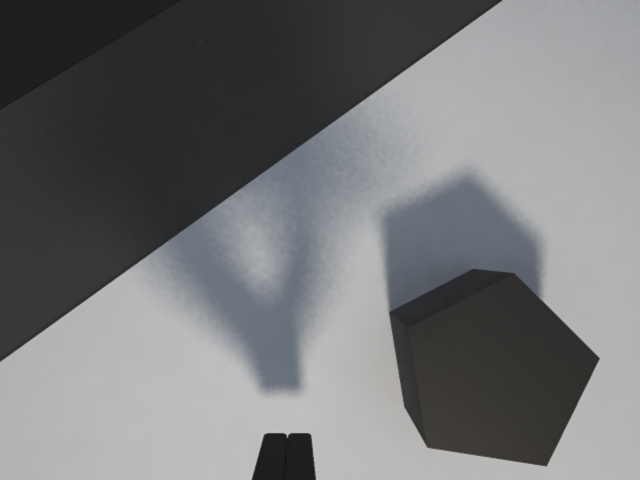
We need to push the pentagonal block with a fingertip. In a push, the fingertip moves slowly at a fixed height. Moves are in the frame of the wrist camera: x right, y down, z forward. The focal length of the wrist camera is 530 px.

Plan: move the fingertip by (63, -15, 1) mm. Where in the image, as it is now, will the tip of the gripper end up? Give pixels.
(494, 409)

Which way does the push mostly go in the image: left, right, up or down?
right

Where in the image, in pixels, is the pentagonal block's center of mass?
(478, 360)

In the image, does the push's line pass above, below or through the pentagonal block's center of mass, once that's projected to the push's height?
Below it

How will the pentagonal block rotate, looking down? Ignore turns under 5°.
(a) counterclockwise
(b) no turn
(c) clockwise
a

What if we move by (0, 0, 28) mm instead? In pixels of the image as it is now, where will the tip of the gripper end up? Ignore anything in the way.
(292, 425)

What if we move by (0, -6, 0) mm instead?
(287, 436)
